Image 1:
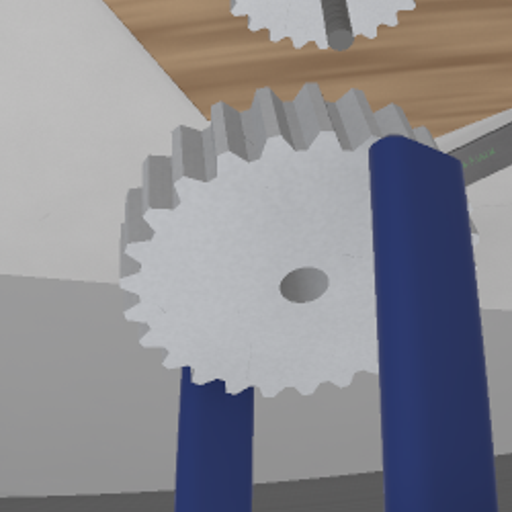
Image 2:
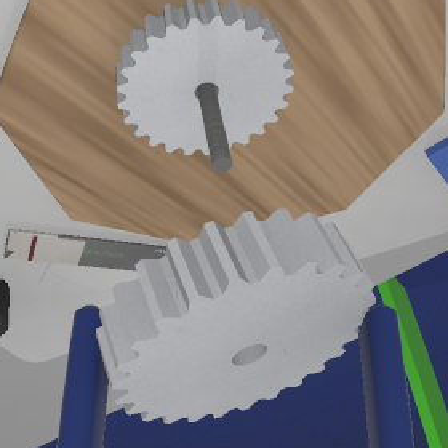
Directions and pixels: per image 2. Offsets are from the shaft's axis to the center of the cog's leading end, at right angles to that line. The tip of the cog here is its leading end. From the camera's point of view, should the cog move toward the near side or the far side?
Toward the far side.
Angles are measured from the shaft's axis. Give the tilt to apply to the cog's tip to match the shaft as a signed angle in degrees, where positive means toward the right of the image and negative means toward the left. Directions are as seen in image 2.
+11°
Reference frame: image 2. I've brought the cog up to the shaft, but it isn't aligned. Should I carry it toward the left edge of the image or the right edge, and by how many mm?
The right edge, 4.7 mm
